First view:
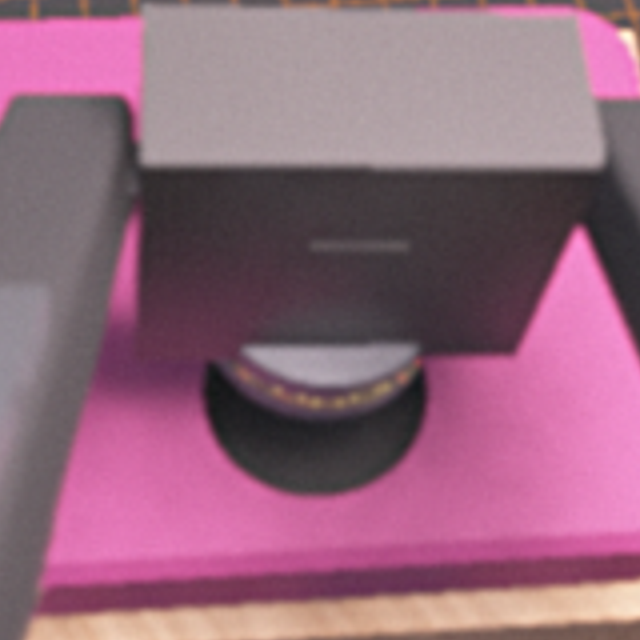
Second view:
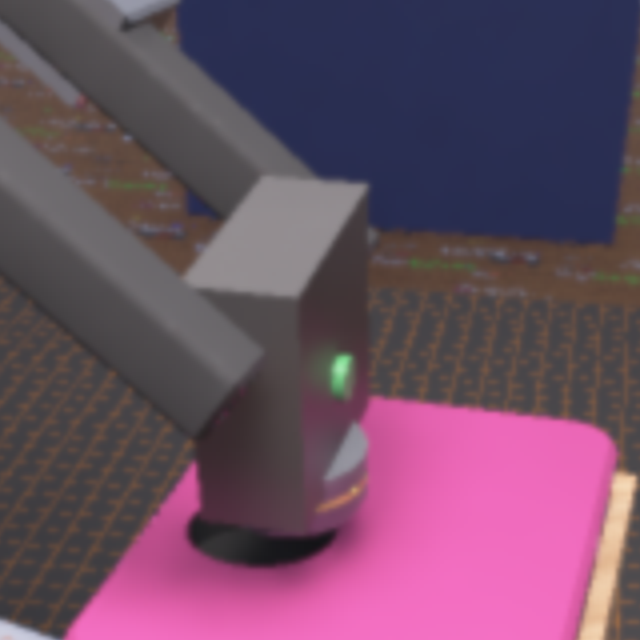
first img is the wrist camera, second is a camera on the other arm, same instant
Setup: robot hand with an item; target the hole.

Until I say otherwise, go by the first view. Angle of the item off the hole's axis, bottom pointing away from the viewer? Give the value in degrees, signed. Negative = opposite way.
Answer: 0
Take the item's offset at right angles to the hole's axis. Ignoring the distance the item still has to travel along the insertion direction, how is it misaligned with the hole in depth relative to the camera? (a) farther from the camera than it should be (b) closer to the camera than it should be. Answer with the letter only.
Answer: a
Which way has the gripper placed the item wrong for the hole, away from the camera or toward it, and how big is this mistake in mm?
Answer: Away from the camera, 6 mm.
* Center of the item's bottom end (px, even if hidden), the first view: (316, 317)
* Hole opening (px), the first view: (315, 389)
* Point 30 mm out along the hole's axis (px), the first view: (324, 269)
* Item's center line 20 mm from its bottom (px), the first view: (336, 234)
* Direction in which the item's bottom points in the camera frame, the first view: [-0.13, 0.56, 0.82]
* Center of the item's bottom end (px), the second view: (291, 495)
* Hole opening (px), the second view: (261, 528)
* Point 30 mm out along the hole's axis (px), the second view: (257, 375)
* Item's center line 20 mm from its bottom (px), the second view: (286, 395)
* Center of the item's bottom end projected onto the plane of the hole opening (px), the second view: (291, 533)
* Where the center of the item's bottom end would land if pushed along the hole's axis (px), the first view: (314, 346)
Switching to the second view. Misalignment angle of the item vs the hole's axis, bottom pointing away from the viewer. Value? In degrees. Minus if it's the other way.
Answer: 4
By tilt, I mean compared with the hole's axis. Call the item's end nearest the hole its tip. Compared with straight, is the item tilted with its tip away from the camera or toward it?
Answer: It's tilted with its tip away from the camera.
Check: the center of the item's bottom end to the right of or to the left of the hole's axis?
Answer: Right
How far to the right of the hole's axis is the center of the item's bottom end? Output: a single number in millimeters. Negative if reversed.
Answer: 6
